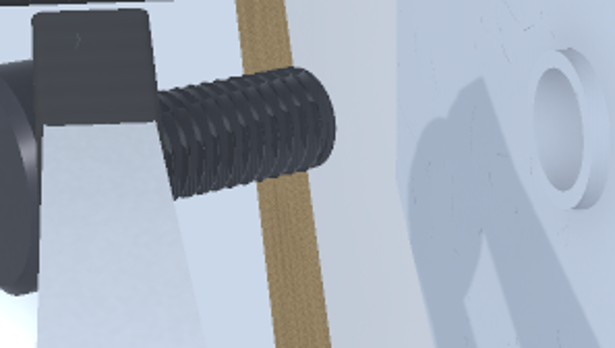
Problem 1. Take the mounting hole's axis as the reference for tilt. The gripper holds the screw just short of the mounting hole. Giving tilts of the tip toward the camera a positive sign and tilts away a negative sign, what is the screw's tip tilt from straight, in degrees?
-25°
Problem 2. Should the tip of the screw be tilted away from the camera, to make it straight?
No
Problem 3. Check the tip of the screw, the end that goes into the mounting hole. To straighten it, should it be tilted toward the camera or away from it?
Toward the camera
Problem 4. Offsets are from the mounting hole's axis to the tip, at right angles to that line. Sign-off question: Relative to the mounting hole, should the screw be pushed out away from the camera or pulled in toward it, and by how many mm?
In toward the camera, 13.9 mm
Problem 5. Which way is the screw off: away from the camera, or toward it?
away
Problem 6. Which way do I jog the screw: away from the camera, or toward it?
toward
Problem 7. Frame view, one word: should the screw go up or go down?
down
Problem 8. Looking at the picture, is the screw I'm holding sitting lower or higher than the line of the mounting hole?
higher
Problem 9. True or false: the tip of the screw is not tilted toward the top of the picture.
False
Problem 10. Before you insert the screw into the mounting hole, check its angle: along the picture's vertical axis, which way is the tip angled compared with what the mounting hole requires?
Up
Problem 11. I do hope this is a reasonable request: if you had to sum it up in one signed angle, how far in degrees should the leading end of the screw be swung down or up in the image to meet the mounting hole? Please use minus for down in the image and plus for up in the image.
-8°
